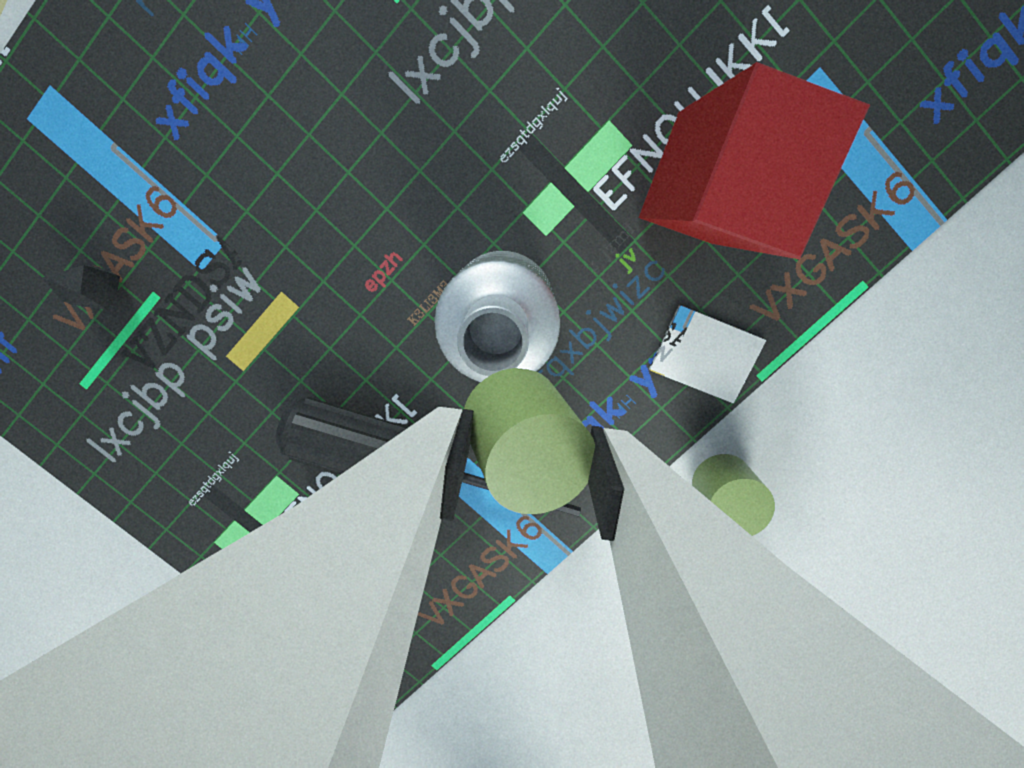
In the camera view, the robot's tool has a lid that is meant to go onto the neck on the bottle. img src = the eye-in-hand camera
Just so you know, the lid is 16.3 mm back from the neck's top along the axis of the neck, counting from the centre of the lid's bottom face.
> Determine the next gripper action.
Swing the lid's back end 16 deg left and 9 deg toward the top of the picture, pivoting on its leading end. Move the lid 5 mm left and 12 mm toward the top of the picture. Then slide it straight on.
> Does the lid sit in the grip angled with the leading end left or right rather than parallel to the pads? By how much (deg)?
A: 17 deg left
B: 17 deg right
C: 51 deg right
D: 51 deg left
A
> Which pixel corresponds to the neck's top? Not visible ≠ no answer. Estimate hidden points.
x=492, y=342
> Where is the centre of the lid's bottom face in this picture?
x=511, y=413
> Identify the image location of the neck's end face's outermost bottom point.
x=493, y=377
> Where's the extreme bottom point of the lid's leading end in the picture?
x=509, y=456
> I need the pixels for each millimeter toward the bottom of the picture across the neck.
4.1
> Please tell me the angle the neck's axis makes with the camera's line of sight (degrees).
12 deg
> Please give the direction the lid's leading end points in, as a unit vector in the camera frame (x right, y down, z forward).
[-0.26, -0.41, 0.87]
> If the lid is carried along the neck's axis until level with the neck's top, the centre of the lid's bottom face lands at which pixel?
x=513, y=392
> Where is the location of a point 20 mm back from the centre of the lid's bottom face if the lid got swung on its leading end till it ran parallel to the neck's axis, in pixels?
x=509, y=446
